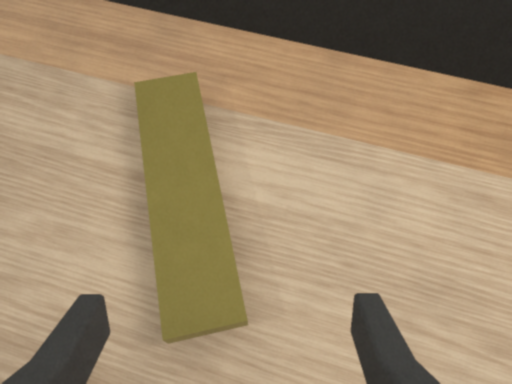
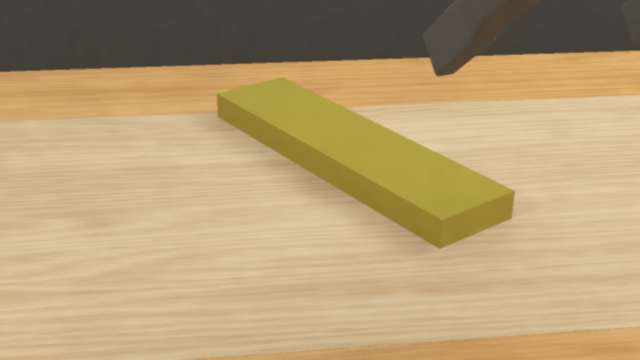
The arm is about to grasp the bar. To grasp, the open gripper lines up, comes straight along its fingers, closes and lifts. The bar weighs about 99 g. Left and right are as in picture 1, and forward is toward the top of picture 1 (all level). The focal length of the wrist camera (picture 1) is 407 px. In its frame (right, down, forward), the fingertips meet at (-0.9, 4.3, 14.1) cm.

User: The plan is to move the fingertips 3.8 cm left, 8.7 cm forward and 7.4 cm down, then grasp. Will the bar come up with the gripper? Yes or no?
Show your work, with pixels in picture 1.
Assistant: Open fingertips: (109, 192) and (249, 191)
Their height above the table: 1.3 cm
Way in: clear.
The fingers overlap it by 1.1 cm from their tips.
Width at the pads: 4.7 cm
Once gripped, the pads press on it about 15° from head-on.
Weight: about 99 g
Center of mass: (184, 188)
The pads can hold that.
Answer: Yes

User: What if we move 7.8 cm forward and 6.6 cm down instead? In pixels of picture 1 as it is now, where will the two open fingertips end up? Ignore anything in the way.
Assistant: (167, 198) and (314, 197)

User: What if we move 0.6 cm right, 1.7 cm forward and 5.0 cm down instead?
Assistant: (161, 298) and (340, 297)
